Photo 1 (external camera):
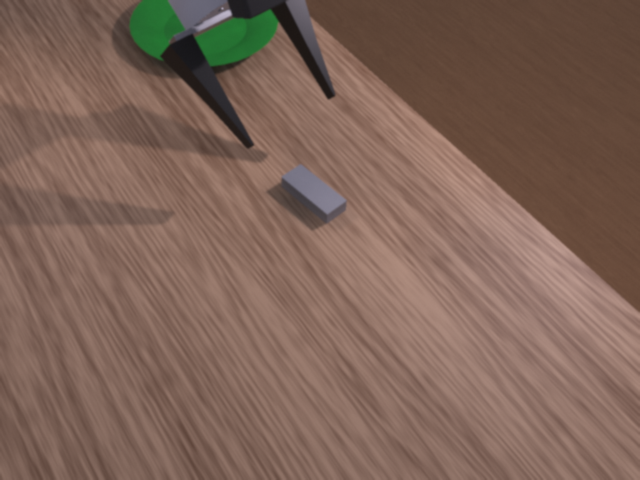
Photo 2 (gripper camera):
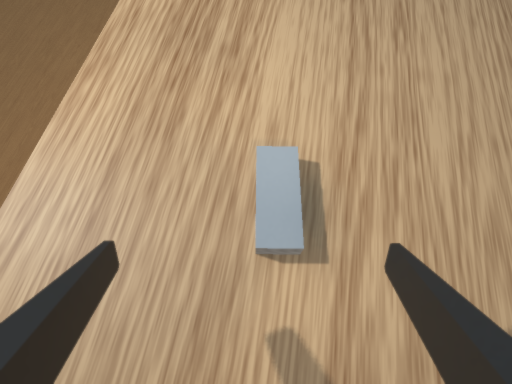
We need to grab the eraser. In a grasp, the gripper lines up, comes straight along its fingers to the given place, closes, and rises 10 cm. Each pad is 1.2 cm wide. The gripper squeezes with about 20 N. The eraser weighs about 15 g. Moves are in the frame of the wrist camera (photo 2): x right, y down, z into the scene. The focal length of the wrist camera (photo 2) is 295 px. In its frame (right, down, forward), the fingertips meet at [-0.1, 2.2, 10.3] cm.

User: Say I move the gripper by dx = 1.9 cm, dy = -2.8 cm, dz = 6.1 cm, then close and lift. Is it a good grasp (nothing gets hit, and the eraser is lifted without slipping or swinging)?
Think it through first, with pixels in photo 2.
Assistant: Open fingertips: [202, 180] and [371, 181]
Their height above the table: 1.1 cm
Way in: clear.
The fingers overlap it by 1.0 cm from their tips.
Width at the pads: 2.4 cm
Once gripped, the pads press on it head-on.
Weight: about 15 g
Center of mass: [277, 198]
The pads can hold that.
Answer: Yes.

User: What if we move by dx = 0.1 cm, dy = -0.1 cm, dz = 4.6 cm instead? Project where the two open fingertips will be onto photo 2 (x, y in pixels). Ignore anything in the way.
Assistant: [162, 232] and [348, 233]

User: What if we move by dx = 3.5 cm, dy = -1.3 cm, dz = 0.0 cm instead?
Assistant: [218, 214] and [487, 217]

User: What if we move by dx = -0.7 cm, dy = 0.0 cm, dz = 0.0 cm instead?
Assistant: [96, 252] and [366, 255]
